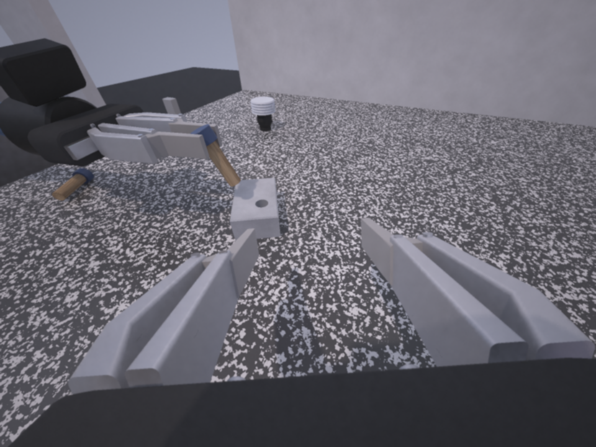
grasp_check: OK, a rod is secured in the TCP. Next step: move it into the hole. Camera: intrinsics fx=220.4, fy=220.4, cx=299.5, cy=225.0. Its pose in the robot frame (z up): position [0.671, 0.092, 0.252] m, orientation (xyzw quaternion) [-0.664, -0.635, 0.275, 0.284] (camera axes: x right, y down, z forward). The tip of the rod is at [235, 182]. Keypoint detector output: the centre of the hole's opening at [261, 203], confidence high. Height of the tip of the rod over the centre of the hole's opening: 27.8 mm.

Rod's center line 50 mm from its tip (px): [209, 145]
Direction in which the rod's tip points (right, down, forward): [0.37, 0.68, 0.63]
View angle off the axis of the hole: 53°
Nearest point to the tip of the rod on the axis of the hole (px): [258, 185]
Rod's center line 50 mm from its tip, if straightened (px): [225, 142]
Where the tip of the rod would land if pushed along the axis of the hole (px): [239, 200]
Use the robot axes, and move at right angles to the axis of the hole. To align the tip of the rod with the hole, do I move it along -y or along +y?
+y
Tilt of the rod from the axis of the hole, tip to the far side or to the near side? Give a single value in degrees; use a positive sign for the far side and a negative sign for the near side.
-7
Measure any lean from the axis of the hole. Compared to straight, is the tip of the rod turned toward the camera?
Yes
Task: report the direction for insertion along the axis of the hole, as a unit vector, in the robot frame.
[0.00, 0.00, -1.00]
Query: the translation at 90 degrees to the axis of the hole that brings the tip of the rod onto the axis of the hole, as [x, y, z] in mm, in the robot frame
[7.1, 29.7, 0.0]
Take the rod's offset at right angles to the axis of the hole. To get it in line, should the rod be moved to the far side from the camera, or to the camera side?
To the camera side, 13.8 mm.
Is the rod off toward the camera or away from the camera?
away from the camera
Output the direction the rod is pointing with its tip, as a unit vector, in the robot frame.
[0.03, 0.36, -0.93]
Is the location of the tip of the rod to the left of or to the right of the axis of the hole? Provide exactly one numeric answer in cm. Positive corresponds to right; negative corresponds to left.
-2.73
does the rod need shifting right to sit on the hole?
yes
